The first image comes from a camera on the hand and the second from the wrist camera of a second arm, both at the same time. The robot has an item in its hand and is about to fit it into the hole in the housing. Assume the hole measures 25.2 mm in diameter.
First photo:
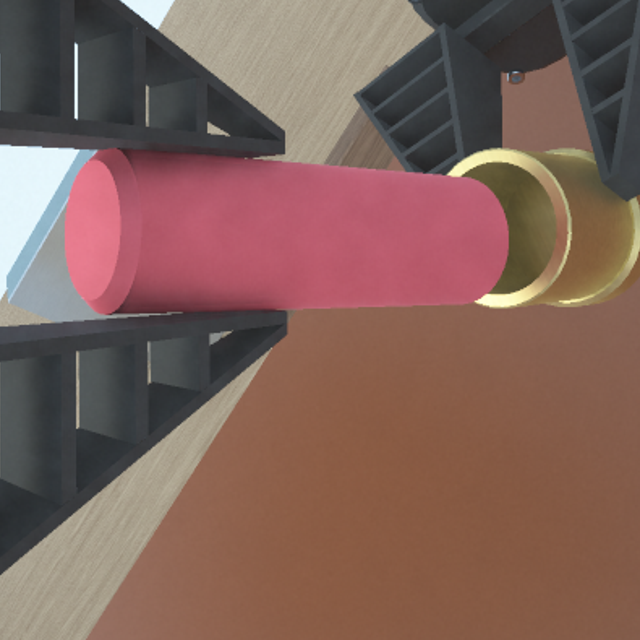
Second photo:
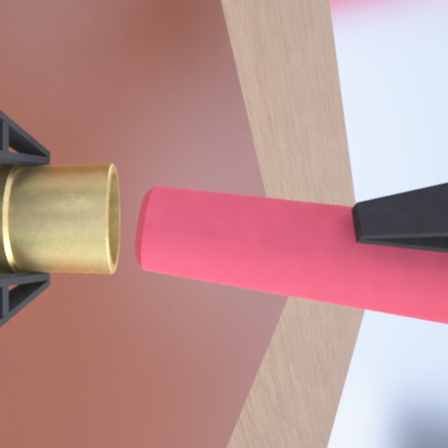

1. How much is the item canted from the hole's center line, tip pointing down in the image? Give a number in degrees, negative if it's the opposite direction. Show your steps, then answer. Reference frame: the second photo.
Tip at (143, 226)
50 mm back along its center line: (358, 257)
If it were straight, that would be at (353, 227)
The difference has a component of 29.1 px down in the image
At about 4.2 px/mm, that's 29.1 / 4.2 = 6.9 mm
Its back end leans asin(6.9 / 50) = 8° that way, so its tip points up in the image
So: -8
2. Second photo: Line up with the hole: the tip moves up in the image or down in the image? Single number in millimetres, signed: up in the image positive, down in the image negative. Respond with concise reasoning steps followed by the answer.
Tip at (143, 226), hole at (114, 218)
Gap along the axis ≈ 7.6 mm
Pushed straight in, it lands at (115, 226)
Its miss has a component of 7.9 px down in the image
Scale that way ≈ 3.61 px/mm
Offset = 7.9 / 3.61 = 2.2 mm
So: 2.2
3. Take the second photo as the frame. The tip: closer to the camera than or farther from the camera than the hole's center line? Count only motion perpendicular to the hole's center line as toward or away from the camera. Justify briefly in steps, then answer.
The second photo: tip at (143, 226), hole at (114, 218)
The first photo: tip at (466, 240), hole at (494, 228)
Let g be the gap along the axis, d the offset away from the second photo's camera, and s the offset downward in the second photo
s ≈ 2.2 mm
In the second photo it looks 7.7 mm out along the axis: 0.99 g + 0.12 d = 7.7
In the first photo it looks 2.2 mm across the axis (down is positive): 0.9 d + 0.43 s = 2.2
Solving: g = 7.6 mm, d = 1.4 mm
So: Farther
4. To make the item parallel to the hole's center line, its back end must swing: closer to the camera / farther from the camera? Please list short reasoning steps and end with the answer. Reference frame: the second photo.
If it were straight, the item would be seen about 87° from end-on
It's seen about 81° from end-on
Its back end leans 87 - 81 = 6° closer to the camera, so its tip points farther from the camera
So: Farther
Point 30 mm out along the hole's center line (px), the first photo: (397, 229)
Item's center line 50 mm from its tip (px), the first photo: (237, 234)
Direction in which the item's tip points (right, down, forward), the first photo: [0.83, 0.04, 0.56]
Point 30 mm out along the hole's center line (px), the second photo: (232, 218)
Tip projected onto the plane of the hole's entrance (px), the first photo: (488, 239)
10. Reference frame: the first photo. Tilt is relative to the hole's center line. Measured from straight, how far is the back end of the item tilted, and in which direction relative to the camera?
10°, away from the camera
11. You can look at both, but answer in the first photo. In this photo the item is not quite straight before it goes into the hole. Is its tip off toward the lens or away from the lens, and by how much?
Toward the lens, 10°
